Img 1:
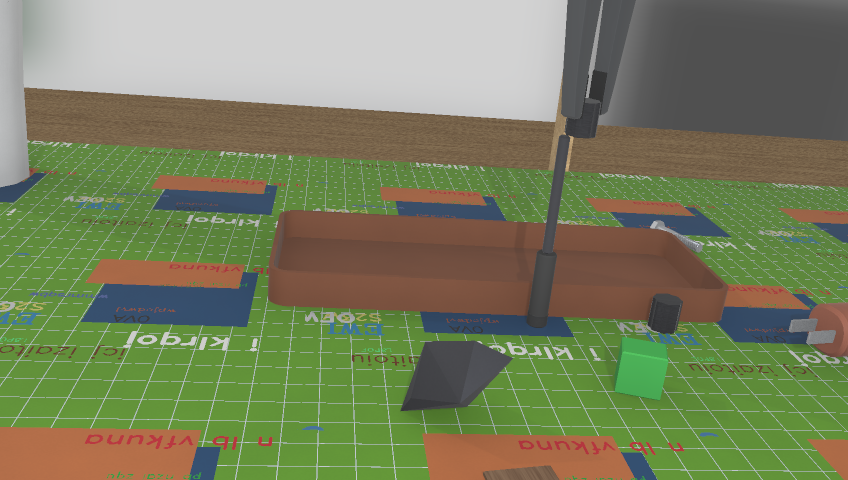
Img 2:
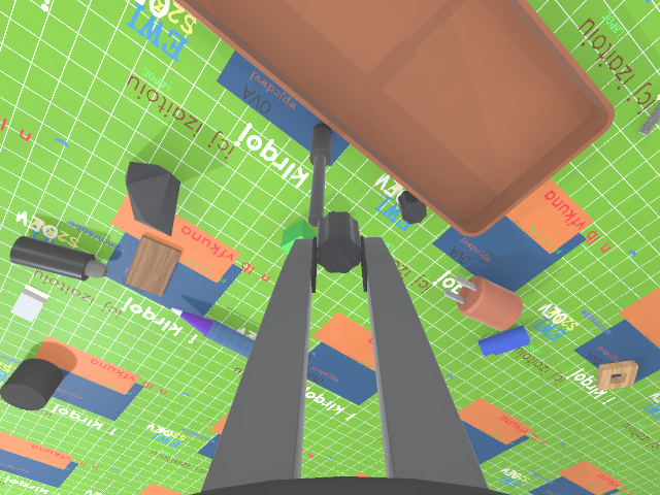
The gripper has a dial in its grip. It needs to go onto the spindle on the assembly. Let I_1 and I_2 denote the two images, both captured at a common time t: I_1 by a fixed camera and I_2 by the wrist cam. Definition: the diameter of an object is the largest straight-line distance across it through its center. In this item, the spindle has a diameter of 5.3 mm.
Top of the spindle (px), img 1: (564, 135)
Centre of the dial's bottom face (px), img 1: (579, 134)
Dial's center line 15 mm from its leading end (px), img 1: (584, 103)
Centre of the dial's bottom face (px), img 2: (338, 228)
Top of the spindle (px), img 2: (315, 221)
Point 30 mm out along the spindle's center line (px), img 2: (312, 274)
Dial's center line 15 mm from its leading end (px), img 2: (338, 252)
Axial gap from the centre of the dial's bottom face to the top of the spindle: 0.0001 m
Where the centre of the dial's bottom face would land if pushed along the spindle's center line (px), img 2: (338, 228)
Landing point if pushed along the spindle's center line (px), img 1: (579, 135)
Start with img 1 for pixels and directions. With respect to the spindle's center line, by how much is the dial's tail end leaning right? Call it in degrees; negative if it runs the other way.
0.0
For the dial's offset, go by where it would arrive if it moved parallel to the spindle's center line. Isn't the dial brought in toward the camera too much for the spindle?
No
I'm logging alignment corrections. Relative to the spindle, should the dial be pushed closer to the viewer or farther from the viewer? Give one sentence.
It should be pushed closer to the viewer.
